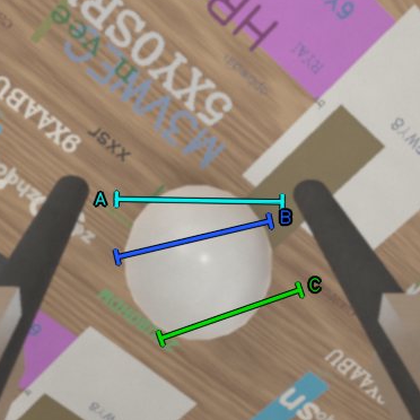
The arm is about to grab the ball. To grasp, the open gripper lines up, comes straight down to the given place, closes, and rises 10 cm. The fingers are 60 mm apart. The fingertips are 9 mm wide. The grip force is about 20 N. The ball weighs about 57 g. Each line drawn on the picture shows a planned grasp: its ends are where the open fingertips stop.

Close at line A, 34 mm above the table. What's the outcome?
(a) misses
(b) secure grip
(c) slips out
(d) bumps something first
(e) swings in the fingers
c
